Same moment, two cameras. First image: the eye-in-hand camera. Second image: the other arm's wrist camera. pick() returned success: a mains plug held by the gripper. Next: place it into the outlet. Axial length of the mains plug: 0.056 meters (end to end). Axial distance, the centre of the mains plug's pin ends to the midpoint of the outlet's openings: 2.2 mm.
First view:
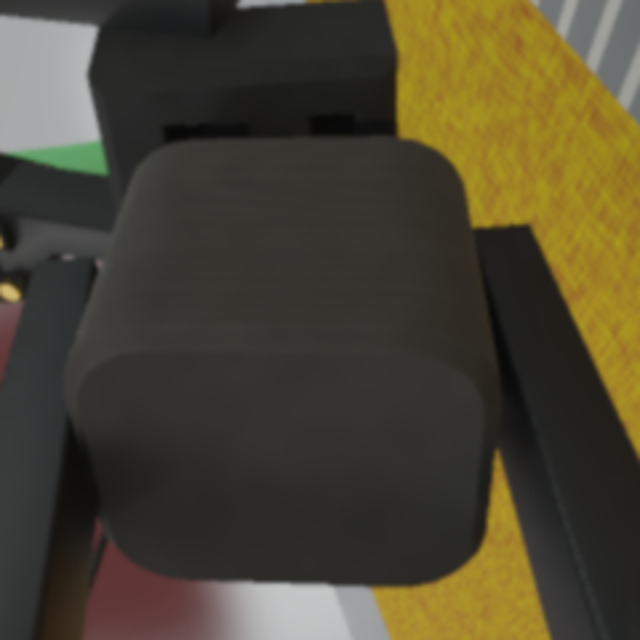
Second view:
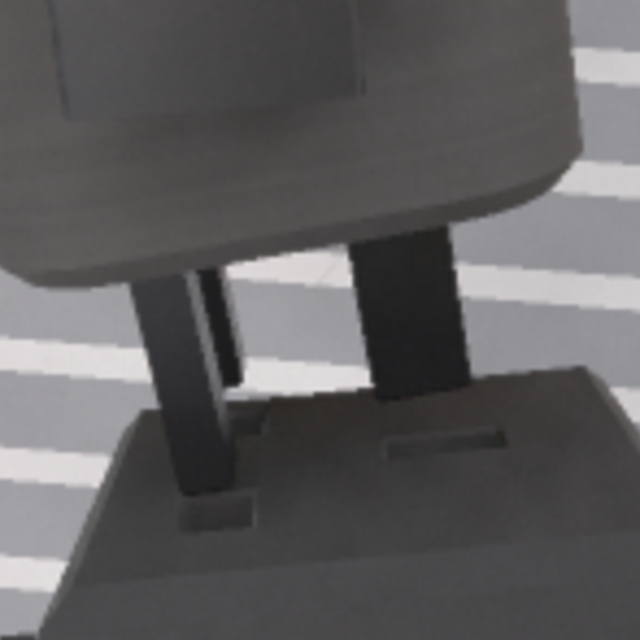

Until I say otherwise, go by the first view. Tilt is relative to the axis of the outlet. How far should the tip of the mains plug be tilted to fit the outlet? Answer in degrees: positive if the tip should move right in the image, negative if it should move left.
-5.3°

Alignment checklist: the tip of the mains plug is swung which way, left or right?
right

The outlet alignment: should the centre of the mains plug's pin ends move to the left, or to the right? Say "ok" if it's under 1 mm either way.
left

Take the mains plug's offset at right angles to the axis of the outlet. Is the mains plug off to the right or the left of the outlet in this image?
The right

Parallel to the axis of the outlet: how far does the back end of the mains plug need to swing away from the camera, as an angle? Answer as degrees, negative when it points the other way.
4.4

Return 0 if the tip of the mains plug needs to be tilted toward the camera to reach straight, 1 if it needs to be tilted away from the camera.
0

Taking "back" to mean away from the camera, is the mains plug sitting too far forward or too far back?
too far forward

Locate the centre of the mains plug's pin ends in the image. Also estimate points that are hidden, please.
(304, 184)

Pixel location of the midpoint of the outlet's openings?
(266, 183)

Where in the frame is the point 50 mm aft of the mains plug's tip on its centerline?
(285, 437)

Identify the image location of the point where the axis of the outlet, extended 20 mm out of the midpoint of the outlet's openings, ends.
(268, 270)

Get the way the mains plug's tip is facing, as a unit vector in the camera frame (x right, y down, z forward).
[0.08, -0.57, 0.81]

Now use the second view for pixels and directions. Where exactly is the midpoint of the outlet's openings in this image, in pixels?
(347, 451)

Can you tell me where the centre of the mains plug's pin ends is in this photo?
(331, 404)

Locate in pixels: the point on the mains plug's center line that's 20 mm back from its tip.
(284, 161)

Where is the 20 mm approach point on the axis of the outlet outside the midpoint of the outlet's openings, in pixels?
(320, 194)

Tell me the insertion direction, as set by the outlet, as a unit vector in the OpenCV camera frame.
[0.10, 0.93, 0.35]

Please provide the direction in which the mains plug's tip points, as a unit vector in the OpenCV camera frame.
[0.17, 0.88, 0.43]

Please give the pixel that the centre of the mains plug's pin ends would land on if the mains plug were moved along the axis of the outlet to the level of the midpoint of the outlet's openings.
(334, 430)

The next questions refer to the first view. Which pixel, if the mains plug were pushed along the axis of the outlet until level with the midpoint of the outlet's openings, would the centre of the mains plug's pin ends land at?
(303, 175)

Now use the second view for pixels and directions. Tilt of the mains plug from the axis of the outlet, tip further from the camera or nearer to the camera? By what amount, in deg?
further, 5.1 deg

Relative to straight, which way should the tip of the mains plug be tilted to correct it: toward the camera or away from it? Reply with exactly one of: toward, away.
toward
